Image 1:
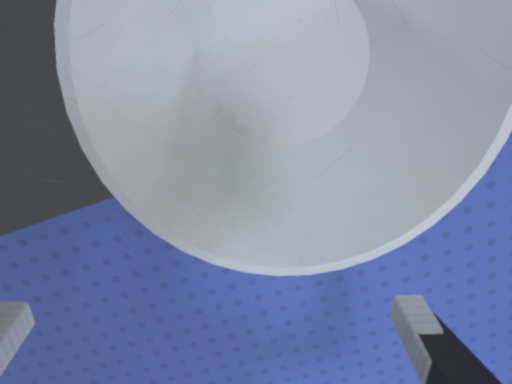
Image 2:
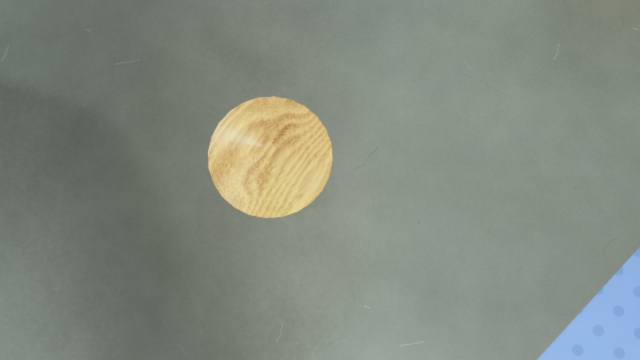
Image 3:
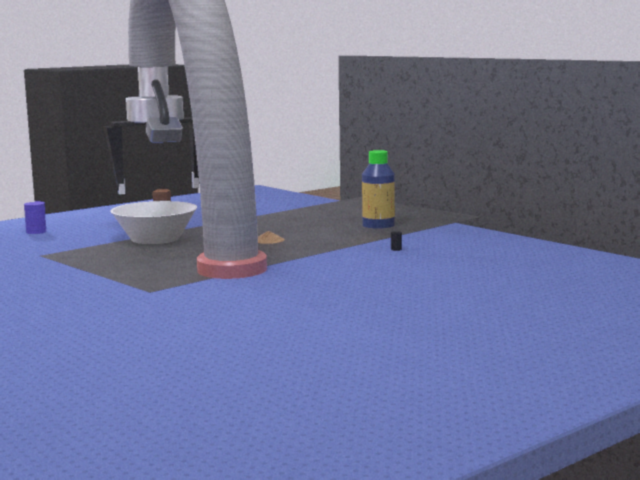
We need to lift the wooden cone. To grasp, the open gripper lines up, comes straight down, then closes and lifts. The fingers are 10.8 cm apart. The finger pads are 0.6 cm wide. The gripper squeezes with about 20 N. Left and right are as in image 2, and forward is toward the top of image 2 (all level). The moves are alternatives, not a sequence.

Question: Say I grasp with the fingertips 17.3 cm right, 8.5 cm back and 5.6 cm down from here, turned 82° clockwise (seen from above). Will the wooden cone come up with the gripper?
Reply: No

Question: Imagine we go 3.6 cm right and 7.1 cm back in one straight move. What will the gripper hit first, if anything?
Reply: Nothing
